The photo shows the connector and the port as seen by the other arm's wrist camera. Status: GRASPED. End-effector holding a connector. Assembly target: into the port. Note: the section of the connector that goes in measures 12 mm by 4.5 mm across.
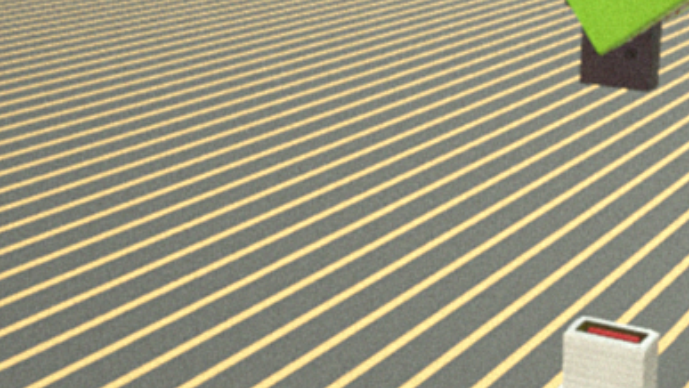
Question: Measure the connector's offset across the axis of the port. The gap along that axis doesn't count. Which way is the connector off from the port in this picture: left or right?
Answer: left
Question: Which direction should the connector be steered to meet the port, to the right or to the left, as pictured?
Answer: It should be steered to the right.
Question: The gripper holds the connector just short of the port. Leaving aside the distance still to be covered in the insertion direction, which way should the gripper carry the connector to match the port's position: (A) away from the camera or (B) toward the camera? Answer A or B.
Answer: A
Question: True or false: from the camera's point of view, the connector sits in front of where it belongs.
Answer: True
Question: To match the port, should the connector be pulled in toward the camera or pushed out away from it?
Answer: Pushed out
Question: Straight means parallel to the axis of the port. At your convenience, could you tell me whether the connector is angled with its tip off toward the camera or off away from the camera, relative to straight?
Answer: Toward
